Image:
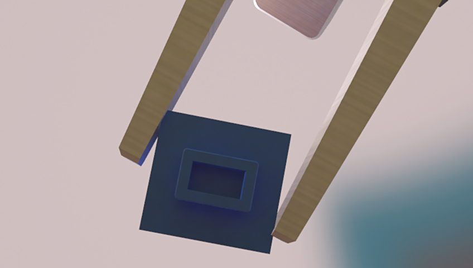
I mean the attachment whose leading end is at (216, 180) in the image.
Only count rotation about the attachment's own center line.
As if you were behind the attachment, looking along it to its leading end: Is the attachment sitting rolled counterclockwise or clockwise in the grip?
clockwise
